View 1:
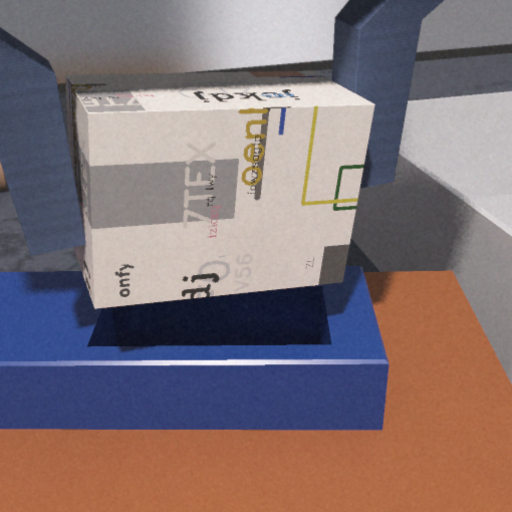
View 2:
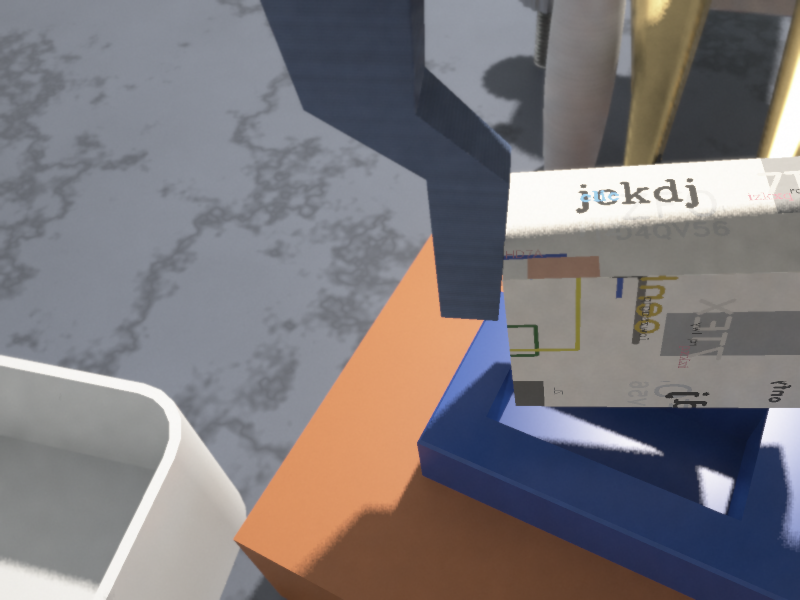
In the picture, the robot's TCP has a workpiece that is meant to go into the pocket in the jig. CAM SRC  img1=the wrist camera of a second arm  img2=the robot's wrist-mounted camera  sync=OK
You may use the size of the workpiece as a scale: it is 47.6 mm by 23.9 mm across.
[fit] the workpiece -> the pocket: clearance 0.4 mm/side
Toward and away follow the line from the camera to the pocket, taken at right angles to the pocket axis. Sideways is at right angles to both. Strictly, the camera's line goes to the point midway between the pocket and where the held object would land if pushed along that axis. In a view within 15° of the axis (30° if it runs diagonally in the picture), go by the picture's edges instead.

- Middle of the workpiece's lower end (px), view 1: (205, 265)
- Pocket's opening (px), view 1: (211, 314)
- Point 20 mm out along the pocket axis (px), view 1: (206, 226)
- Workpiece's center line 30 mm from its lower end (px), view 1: (214, 110)
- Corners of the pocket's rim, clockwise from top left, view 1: (109, 289), (322, 286), (331, 344), (86, 346)
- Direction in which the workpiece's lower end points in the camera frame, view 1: [-0.05, 0.84, 0.54]
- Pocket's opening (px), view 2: (625, 411)
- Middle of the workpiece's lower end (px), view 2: (648, 351)
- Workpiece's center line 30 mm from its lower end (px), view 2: (664, 233)
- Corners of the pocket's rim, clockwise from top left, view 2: (532, 323), (769, 406), (741, 521), (485, 416)
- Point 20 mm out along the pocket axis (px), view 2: (644, 356)
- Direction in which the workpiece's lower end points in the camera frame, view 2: [0.17, 0.65, 0.74]
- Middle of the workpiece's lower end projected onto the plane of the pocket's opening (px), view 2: (634, 390)
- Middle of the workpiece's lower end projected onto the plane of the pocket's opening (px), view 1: (208, 327)

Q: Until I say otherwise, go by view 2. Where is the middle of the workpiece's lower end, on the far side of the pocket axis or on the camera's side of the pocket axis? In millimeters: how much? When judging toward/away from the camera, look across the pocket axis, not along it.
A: Far side, 5.4 mm

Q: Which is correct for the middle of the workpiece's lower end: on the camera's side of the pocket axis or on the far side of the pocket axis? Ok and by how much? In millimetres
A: Far side, 5.4 mm

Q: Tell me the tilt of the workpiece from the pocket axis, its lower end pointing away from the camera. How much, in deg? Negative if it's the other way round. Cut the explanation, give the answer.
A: -1

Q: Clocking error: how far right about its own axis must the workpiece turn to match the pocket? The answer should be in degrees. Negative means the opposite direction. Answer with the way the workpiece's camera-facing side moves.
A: -21

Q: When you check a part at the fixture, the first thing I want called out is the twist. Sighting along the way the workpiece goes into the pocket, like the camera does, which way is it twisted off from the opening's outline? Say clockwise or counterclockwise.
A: counterclockwise

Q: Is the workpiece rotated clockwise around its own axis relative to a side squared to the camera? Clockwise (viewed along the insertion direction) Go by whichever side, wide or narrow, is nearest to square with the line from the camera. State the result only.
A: No

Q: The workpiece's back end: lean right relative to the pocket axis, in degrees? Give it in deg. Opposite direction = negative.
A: -6

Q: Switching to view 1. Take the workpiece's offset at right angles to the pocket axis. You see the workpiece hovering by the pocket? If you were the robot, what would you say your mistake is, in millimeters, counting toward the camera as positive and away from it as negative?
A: +5.4 mm
